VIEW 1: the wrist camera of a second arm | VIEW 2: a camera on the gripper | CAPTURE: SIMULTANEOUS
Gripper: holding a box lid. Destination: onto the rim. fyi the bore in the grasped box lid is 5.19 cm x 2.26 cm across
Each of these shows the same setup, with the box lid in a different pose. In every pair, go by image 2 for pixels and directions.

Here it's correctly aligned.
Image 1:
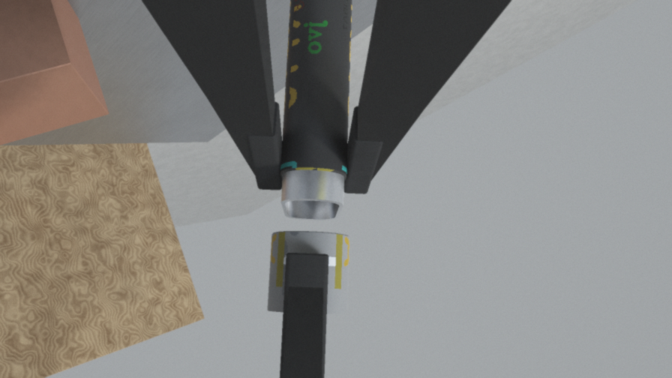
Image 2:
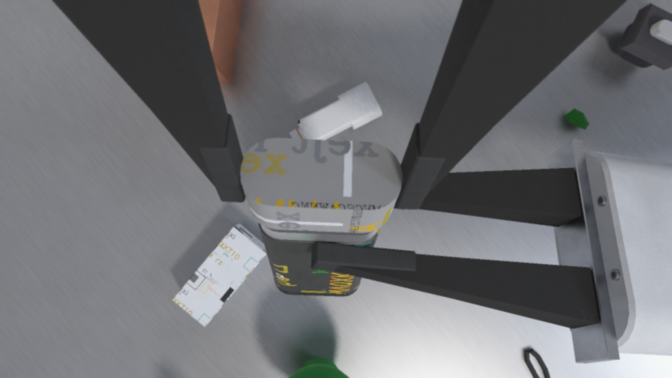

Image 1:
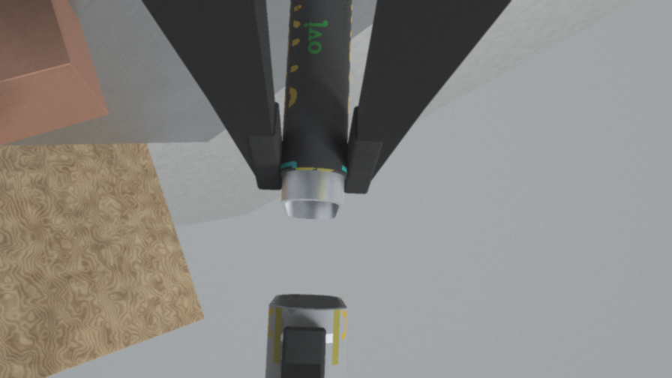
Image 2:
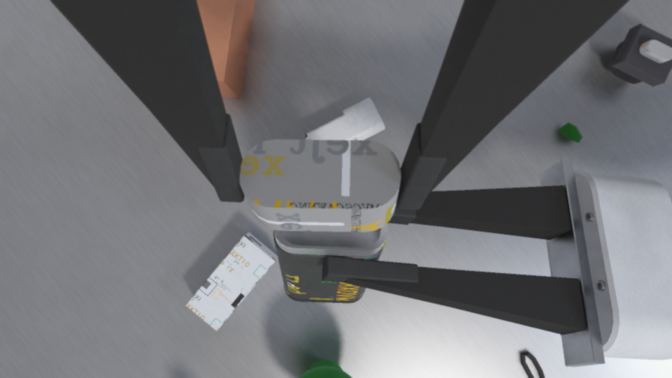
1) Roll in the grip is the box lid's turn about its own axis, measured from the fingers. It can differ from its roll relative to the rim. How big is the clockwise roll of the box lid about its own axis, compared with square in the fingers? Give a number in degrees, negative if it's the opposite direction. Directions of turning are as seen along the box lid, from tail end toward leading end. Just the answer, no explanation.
0

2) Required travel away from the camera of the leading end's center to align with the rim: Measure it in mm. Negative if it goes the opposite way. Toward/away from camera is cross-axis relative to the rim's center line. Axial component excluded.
0

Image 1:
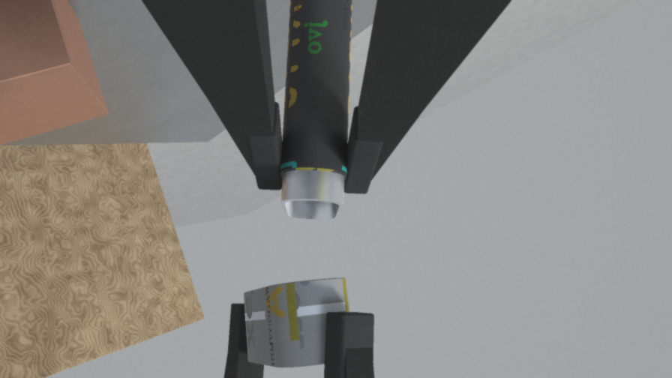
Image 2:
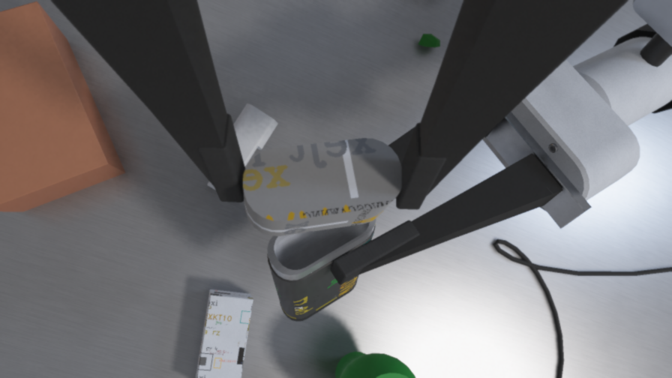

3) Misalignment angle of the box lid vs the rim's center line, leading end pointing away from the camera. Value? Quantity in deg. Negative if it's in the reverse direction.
6

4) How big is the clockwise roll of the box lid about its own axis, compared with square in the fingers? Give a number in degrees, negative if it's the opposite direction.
-12

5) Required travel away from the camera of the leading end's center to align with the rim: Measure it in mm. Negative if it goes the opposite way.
-5

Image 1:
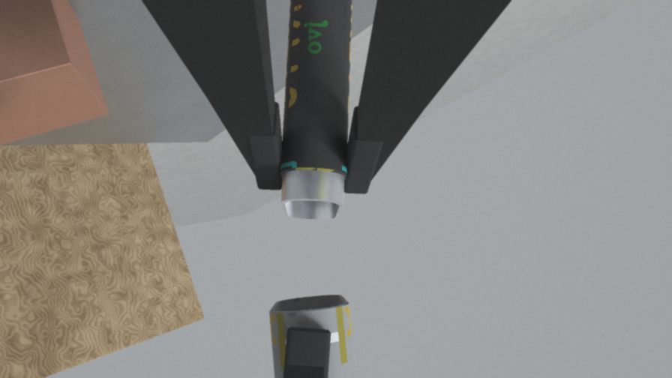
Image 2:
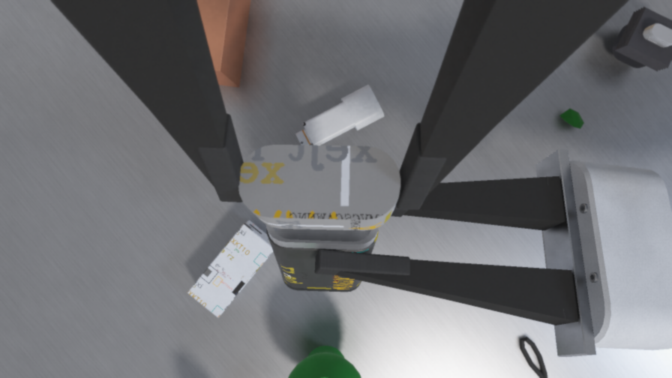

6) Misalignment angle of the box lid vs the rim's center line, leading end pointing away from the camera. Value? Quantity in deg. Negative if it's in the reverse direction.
8

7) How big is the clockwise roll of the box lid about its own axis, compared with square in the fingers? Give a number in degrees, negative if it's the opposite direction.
0

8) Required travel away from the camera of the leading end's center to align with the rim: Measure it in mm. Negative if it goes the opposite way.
0
